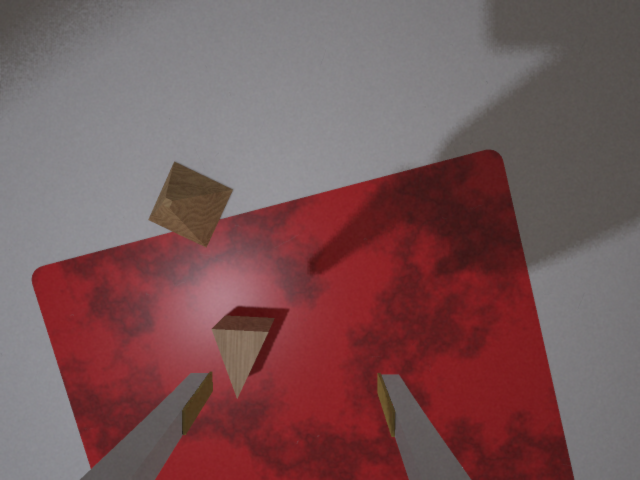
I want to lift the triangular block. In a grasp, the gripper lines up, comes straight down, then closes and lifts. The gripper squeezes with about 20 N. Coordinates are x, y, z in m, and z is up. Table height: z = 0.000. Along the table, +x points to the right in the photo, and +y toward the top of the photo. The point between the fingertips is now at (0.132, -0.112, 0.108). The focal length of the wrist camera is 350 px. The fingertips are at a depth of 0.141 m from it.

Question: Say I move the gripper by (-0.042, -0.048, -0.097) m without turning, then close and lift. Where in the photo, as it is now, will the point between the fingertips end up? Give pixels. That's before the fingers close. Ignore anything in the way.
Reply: (245, 383)

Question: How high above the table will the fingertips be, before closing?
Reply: 0.011 m

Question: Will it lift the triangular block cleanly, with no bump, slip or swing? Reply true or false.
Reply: true

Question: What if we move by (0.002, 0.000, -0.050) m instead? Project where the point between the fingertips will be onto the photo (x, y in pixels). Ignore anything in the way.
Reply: (306, 338)
